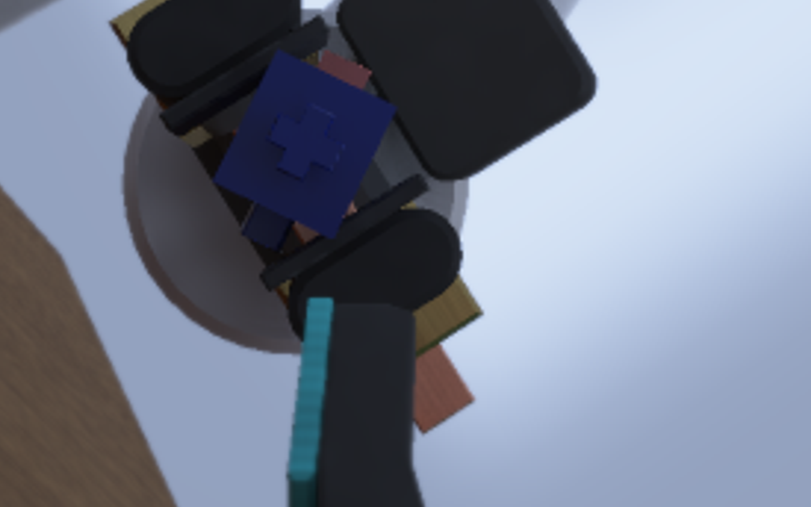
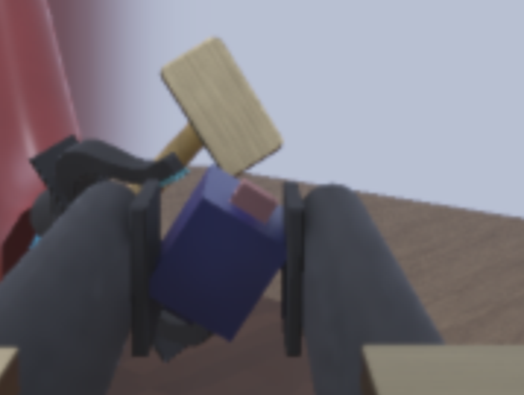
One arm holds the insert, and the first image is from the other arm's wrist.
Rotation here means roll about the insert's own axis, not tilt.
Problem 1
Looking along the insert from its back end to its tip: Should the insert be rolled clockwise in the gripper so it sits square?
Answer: no
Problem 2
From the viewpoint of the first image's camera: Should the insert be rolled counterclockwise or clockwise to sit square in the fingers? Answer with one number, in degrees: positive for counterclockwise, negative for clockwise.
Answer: -31.9
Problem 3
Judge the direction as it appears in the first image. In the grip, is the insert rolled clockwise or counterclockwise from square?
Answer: counterclockwise
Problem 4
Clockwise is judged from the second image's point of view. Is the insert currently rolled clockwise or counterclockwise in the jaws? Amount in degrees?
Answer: 31.9 deg clockwise
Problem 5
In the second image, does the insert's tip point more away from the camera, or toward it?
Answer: away
